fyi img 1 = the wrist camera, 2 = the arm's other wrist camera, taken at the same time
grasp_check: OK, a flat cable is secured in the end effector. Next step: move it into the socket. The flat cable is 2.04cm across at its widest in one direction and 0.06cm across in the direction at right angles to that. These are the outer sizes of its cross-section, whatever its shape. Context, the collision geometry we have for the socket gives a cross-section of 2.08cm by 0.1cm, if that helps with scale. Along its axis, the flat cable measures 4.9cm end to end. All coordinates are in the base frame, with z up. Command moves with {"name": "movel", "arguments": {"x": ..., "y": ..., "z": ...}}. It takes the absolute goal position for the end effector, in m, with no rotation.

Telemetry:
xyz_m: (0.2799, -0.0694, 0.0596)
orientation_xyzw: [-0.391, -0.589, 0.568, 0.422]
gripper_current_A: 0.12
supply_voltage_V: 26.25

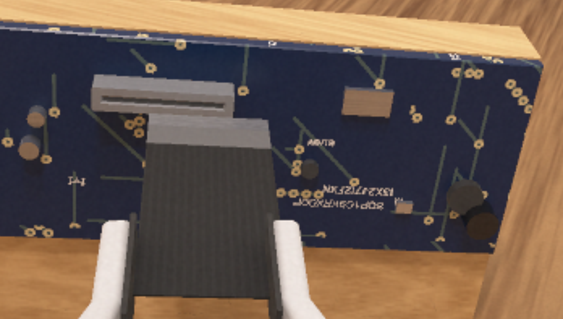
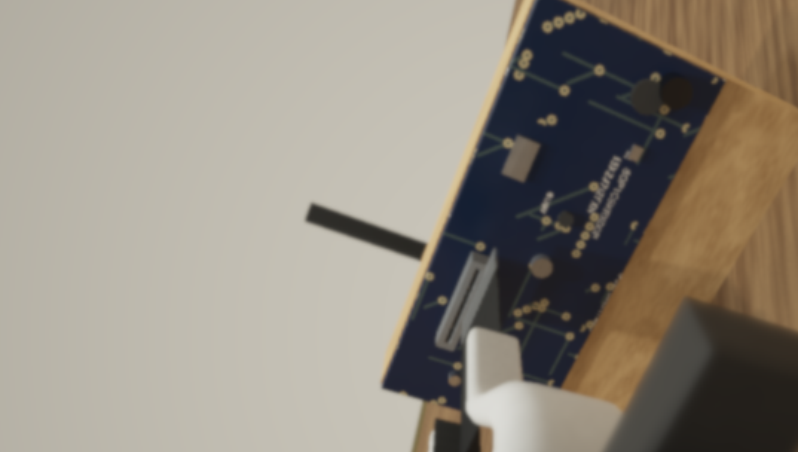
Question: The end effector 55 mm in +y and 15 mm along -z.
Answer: {"name": "movel", "arguments": {"x": 0.2799, "y": -0.0144, "z": 0.0446}}
